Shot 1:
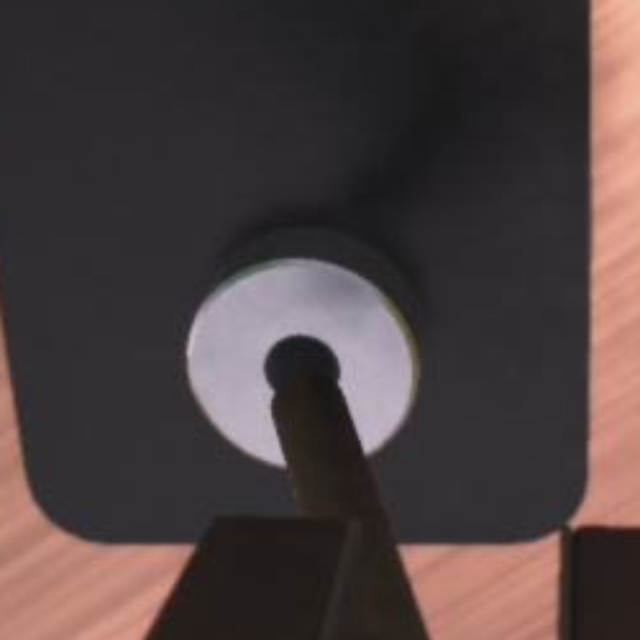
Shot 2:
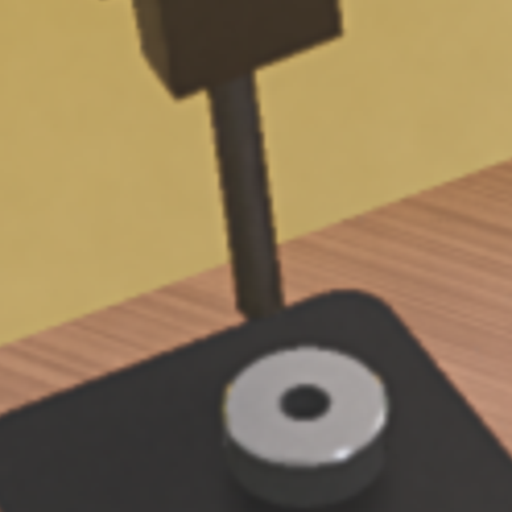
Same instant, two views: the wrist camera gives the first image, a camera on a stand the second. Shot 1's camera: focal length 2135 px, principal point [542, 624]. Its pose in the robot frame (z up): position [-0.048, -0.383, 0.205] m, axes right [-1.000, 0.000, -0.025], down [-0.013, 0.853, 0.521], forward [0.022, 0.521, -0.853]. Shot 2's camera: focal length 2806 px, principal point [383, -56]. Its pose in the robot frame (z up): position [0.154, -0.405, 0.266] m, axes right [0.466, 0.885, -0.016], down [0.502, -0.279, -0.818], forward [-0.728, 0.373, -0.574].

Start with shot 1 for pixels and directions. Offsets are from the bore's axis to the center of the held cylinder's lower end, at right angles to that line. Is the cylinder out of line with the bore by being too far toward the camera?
Yes

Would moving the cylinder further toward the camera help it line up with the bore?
No
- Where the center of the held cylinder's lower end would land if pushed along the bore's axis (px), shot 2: [266, 401]
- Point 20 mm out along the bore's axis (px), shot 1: [262, 507]
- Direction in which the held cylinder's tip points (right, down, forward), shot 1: [-0.24, -0.54, 0.81]
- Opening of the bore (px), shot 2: [304, 402]

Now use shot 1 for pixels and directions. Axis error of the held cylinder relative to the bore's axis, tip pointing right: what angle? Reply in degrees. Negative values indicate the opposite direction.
-15

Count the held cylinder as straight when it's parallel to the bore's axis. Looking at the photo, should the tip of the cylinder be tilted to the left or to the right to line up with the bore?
To the right.
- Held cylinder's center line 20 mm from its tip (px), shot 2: [236, 121]
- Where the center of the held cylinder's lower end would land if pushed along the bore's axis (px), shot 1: [327, 326]
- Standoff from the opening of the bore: 11.9 mm
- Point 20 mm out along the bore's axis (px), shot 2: [298, 248]
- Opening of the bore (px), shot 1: [302, 370]
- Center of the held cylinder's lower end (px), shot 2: [261, 311]
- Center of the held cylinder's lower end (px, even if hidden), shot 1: [306, 402]
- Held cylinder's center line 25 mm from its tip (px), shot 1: [374, 613]

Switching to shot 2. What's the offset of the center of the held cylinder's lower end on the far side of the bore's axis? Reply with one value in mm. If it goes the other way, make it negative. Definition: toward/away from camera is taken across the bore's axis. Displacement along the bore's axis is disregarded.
0.5
